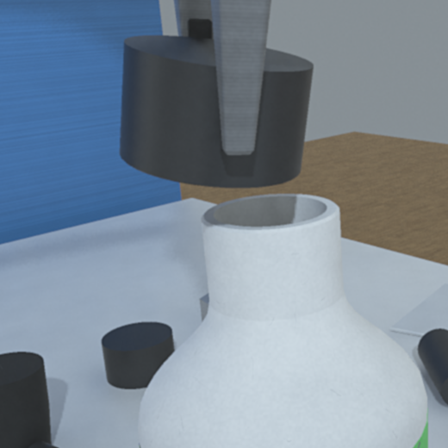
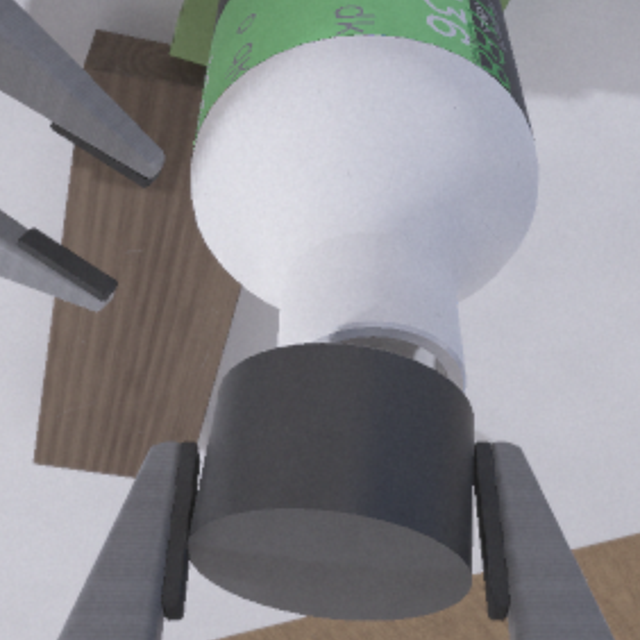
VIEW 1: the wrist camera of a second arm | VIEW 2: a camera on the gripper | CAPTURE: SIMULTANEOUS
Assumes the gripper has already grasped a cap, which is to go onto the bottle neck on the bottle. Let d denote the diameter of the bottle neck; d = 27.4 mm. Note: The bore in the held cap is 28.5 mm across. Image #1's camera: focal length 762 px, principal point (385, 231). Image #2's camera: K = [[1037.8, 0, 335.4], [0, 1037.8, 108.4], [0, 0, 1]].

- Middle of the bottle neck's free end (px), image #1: (270, 210)
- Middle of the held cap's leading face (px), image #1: (212, 160)
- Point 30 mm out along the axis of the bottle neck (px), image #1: (259, 56)
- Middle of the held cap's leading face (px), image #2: (345, 410)
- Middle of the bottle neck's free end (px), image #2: (371, 388)
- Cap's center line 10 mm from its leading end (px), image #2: (337, 486)
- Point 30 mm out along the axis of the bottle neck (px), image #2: (377, 592)
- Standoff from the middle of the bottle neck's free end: 12 mm
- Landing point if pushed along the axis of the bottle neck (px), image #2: (344, 337)
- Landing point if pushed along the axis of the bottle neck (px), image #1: (218, 222)

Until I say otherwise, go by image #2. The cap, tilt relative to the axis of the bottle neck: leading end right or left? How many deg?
6° right

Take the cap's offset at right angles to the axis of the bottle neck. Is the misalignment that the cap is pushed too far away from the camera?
No

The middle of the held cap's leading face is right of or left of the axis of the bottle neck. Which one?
Left

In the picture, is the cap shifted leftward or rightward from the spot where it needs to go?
It's shifted leftward.

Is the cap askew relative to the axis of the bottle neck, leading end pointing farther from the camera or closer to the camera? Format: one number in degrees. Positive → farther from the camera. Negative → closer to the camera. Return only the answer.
-9

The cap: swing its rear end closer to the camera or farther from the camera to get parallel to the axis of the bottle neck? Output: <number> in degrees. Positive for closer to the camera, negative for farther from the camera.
9
